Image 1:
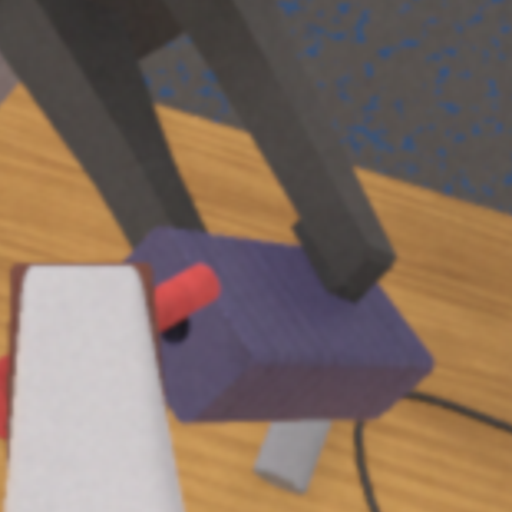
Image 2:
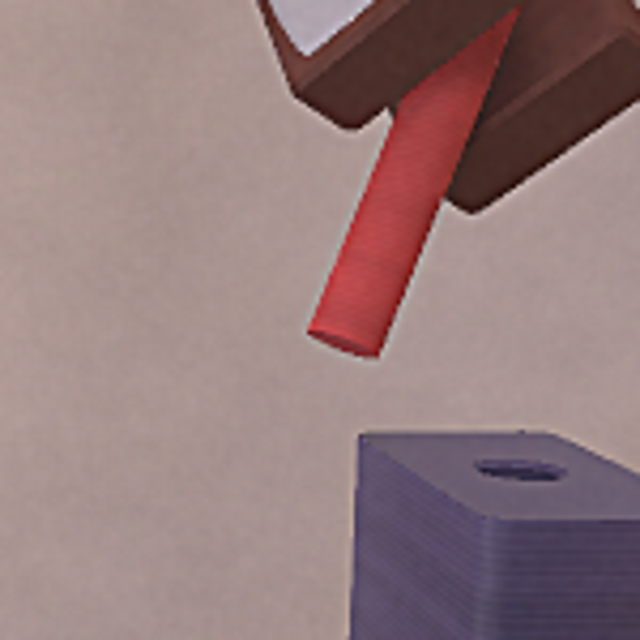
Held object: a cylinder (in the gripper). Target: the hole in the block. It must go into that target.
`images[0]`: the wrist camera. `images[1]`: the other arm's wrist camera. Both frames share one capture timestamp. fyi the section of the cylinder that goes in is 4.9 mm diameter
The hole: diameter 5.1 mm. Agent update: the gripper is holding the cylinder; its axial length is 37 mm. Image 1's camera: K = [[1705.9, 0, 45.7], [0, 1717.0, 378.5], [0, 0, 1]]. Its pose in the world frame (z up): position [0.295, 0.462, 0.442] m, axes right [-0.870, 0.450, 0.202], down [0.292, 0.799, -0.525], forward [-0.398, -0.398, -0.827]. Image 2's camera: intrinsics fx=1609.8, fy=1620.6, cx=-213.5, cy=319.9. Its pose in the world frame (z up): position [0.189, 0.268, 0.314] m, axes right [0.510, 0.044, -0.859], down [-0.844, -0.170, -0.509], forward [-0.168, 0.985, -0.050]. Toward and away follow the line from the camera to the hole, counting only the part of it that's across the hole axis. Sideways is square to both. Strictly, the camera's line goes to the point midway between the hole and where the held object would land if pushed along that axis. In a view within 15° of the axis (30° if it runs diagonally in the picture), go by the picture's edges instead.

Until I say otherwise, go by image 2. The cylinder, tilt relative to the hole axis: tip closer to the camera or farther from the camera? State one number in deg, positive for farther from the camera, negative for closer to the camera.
-21
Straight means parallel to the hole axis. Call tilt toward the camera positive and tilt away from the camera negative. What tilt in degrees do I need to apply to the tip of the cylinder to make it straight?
-21°
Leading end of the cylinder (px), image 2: [342, 344]
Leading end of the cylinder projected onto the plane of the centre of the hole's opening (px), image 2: [337, 461]
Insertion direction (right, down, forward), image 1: [0.63, 0.01, 0.78]
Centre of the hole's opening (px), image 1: [172, 325]
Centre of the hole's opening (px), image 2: [519, 469]
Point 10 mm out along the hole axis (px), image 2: [528, 319]
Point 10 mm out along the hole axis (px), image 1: [127, 323]
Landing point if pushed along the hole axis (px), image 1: [238, 286]
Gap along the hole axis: 8 mm
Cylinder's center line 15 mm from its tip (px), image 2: [425, 140]
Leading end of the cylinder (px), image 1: [204, 283]
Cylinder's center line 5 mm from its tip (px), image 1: [177, 298]
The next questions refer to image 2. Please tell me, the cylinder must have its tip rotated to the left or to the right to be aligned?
To the right.
